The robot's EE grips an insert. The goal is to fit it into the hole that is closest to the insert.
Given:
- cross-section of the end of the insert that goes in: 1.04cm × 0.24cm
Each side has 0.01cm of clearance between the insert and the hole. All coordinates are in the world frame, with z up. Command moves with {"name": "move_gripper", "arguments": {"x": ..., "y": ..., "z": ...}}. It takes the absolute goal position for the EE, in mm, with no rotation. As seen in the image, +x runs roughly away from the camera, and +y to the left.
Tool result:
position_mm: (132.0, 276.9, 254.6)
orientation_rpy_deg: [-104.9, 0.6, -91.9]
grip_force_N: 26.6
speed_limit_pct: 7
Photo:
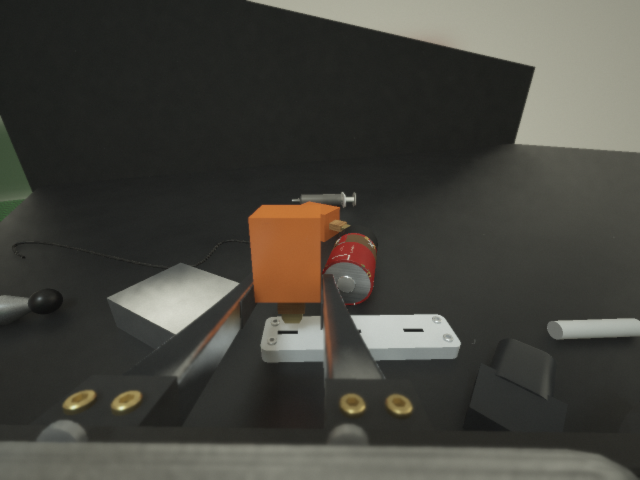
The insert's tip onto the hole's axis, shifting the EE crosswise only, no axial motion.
{"name": "move_gripper", "arguments": {"x": 133.8, "y": 279.6, "z": 254.6}}
